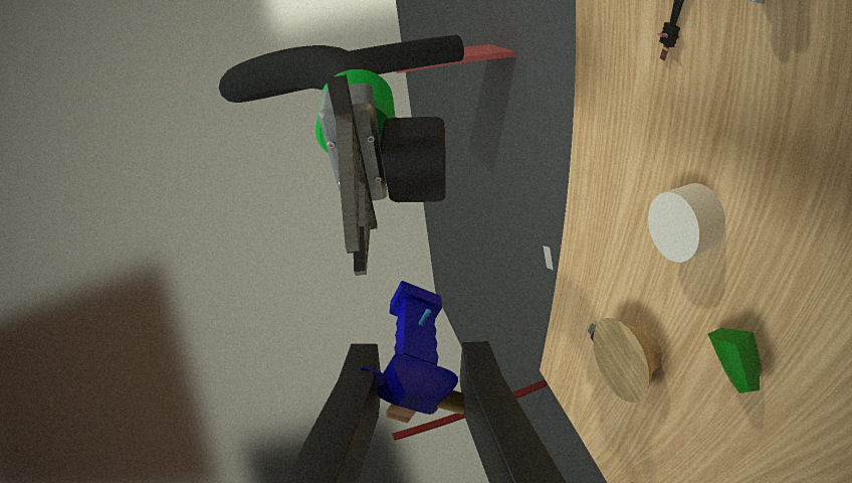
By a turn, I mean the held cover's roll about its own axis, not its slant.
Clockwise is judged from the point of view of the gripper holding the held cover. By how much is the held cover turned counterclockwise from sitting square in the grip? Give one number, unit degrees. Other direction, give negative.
-26
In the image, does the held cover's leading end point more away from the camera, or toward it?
Away
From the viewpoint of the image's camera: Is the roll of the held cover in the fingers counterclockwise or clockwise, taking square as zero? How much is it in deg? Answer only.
Clockwise, 26 degrees
